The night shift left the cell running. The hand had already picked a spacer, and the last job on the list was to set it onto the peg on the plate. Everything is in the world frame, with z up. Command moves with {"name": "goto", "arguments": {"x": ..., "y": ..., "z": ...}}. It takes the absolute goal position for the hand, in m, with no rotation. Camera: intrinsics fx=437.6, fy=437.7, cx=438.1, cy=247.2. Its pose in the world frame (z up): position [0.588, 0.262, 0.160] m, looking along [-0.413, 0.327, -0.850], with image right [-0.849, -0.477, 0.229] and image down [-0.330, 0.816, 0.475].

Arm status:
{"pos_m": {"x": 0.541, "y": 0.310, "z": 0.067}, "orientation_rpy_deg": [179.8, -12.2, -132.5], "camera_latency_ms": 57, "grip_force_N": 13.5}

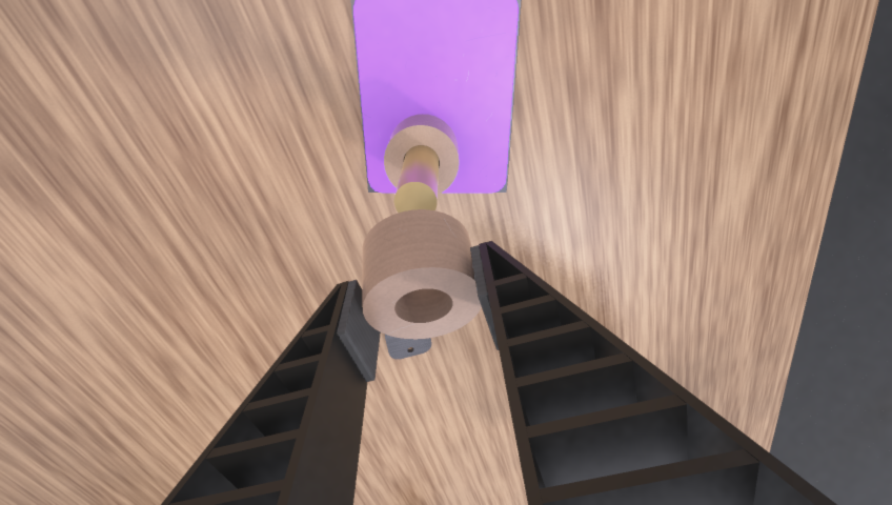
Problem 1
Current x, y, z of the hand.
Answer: {"x": 0.541, "y": 0.310, "z": 0.067}
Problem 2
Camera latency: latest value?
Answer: 57 ms
